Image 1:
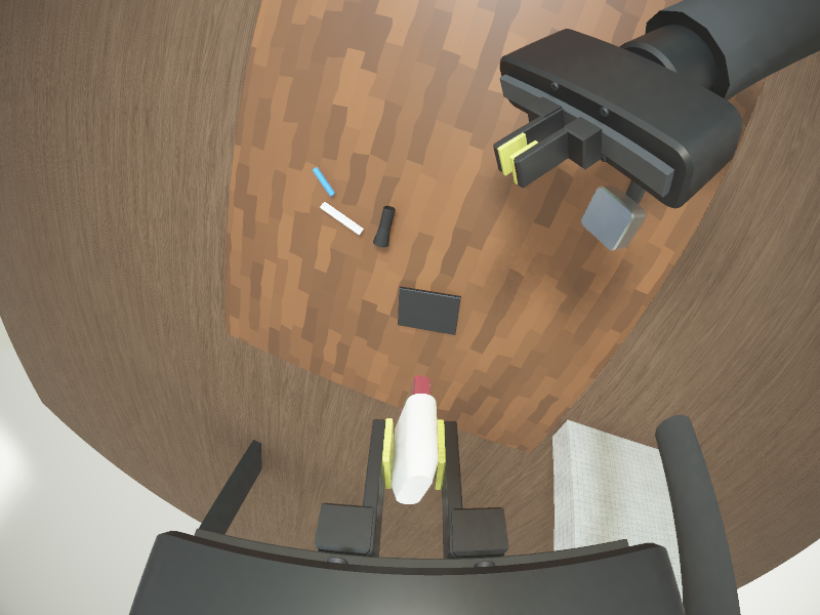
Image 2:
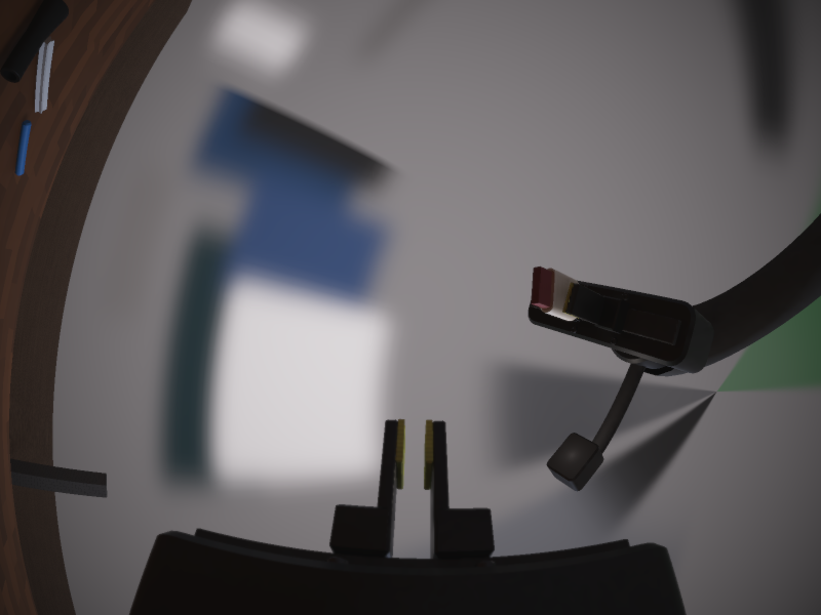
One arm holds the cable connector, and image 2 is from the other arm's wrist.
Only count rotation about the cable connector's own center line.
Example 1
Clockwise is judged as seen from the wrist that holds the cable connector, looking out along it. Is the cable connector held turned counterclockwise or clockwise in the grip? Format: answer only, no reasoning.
clockwise
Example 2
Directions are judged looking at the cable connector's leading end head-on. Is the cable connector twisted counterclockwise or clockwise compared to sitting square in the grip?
counterclockwise
